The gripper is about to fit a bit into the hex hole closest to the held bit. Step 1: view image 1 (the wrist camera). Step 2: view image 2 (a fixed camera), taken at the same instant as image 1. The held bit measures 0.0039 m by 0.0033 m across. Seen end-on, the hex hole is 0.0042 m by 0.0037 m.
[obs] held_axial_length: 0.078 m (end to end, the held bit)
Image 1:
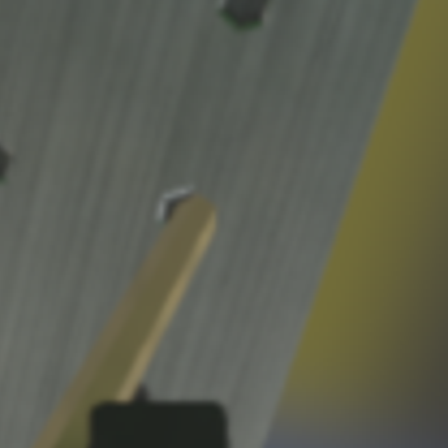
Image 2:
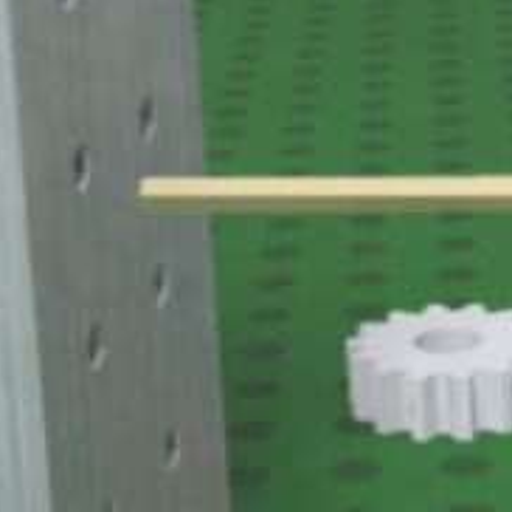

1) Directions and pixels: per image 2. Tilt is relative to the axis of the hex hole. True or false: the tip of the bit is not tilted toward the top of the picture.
True
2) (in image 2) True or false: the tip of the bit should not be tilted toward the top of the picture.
False
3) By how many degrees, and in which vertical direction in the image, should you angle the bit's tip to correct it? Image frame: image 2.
2° up
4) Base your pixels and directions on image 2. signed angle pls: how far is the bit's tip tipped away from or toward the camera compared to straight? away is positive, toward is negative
-7°
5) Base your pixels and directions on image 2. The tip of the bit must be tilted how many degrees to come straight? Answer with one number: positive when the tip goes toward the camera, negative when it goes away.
-7°
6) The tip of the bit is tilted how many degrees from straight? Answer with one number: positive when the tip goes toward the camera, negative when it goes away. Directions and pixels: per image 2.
+7°
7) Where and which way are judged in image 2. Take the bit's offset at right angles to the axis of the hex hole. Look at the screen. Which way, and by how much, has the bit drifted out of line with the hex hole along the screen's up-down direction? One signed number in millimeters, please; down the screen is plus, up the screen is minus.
+3 mm
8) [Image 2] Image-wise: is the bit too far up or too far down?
Too far down
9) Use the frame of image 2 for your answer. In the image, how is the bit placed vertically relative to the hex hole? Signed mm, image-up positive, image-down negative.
-3 mm
